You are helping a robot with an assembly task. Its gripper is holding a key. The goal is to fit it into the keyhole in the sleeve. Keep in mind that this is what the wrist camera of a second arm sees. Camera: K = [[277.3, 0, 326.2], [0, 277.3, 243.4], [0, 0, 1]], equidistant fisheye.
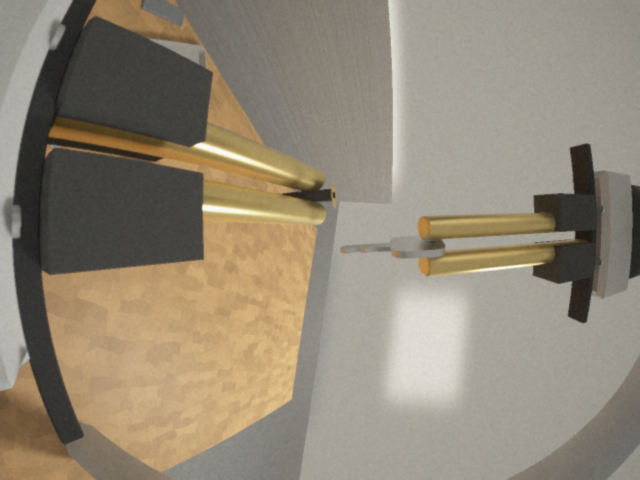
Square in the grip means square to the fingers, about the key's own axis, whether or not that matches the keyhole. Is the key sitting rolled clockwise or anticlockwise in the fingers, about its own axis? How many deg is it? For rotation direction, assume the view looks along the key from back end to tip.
Unclear from this view: probably between 14 deg clockwise and 17 deg anticlockwise. A closer look or another angle would help.
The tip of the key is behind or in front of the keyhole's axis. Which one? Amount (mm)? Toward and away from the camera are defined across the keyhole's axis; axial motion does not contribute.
Hard to tell from this view: somewhere between 6 mm in front and 4 mm behind. I'd look again from closer, or from another side.
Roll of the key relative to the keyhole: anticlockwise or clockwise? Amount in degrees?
Can't tell exactly from this view: somewhere between 12 deg clockwise and 19 deg anticlockwise. A closer look or another angle would help.
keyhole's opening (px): (334, 195)
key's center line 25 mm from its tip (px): (390, 247)
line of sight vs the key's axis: 81 deg
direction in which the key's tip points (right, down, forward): [-0.98, 0.05, 0.21]
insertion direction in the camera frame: [-0.97, 0.04, 0.22]
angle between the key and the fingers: 12 deg
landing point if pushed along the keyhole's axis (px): (335, 249)
